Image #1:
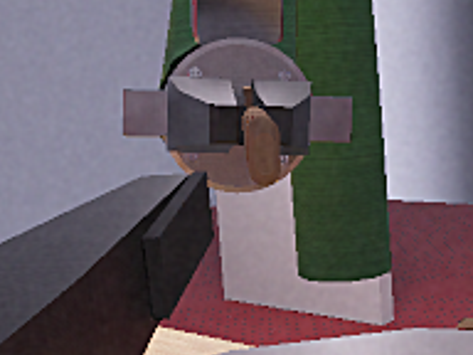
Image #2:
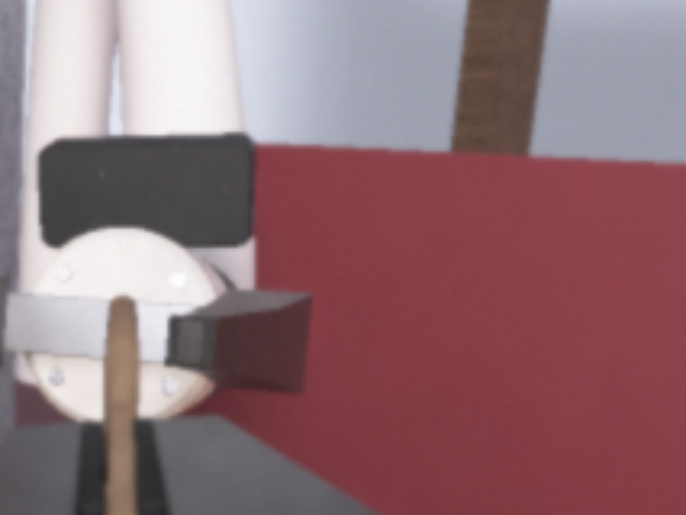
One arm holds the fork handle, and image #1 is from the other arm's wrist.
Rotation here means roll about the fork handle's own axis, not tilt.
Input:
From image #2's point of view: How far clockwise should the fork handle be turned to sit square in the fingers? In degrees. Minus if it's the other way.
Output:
-4

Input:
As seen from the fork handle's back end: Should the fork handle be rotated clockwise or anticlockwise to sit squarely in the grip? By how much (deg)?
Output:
Anticlockwise, 4 degrees

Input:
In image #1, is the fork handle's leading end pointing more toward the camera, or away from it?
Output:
Toward
